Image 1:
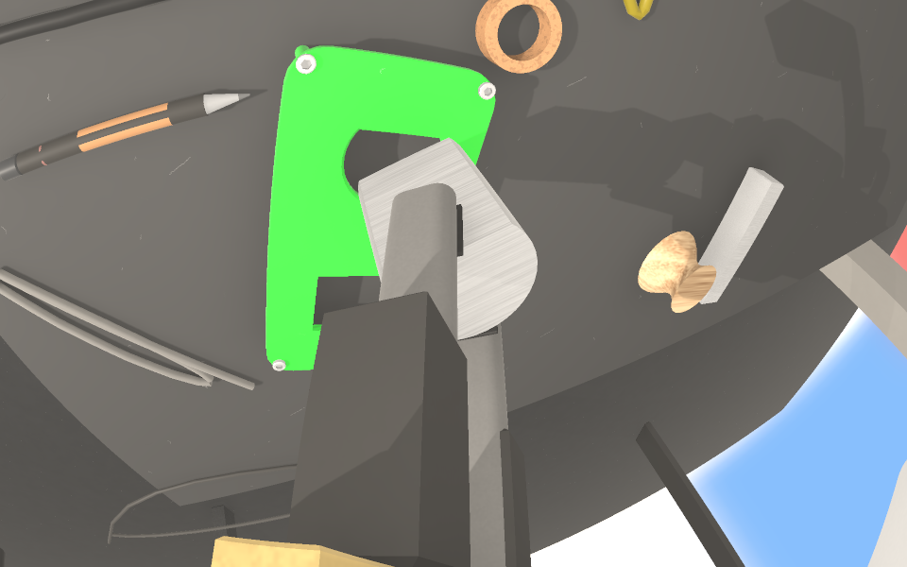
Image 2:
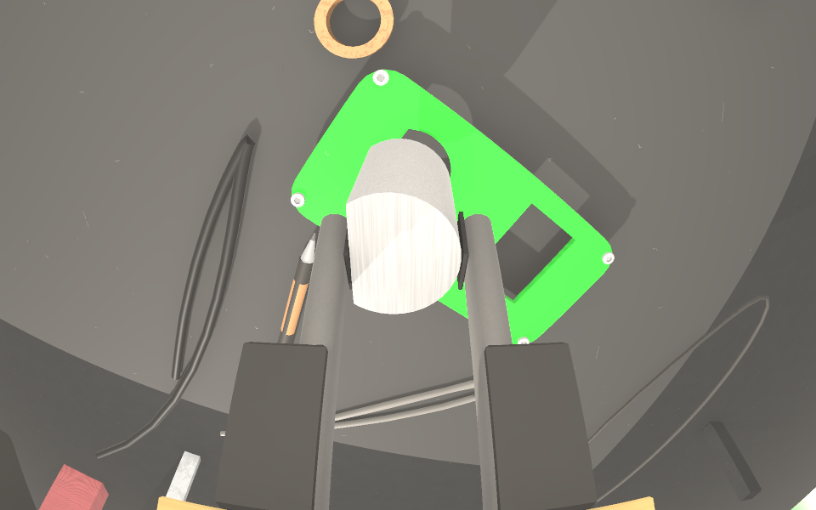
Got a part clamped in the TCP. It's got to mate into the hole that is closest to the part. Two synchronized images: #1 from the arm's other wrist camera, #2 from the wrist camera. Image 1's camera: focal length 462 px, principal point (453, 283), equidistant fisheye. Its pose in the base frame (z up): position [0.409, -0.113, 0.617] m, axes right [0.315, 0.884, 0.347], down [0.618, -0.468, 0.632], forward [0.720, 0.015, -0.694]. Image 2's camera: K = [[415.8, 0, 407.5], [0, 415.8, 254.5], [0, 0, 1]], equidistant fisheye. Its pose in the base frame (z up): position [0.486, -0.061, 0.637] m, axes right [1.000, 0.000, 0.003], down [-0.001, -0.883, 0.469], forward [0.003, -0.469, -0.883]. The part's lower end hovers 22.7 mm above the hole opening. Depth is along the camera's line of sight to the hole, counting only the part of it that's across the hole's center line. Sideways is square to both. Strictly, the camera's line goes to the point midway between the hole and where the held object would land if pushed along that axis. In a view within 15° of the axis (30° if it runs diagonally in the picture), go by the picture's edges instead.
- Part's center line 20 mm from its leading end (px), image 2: (396, 212)
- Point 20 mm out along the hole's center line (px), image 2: (407, 189)
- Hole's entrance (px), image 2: (407, 173)

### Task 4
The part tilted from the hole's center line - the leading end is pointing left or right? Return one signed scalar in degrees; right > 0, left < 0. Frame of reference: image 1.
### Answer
3

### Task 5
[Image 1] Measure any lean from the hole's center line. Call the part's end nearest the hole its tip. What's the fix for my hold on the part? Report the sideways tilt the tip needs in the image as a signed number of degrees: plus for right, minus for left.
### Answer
-3°

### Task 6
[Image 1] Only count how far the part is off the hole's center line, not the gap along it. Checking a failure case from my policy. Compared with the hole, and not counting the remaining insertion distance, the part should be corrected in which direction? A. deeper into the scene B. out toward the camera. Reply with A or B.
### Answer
A

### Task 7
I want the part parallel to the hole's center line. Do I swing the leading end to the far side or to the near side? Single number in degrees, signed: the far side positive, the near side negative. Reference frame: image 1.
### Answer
-2

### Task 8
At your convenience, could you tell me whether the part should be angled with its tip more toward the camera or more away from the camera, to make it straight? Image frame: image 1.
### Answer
Toward

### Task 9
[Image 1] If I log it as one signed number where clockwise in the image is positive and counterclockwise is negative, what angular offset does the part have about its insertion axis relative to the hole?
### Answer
-36°

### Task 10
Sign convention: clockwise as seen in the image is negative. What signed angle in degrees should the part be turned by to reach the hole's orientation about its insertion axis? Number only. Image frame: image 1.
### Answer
-36
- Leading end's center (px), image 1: (416, 185)
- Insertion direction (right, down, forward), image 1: [-0.35, -0.63, 0.69]
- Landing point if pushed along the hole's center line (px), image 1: (397, 153)
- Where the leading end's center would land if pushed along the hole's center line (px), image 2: (400, 169)
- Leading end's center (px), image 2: (400, 187)
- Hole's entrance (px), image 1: (395, 162)
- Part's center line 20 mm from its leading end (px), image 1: (433, 220)

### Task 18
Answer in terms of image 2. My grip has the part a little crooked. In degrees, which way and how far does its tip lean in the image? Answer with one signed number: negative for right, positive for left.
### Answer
-2°

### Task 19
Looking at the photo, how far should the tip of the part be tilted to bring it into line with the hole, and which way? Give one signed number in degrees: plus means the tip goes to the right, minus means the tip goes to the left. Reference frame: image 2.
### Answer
-2°
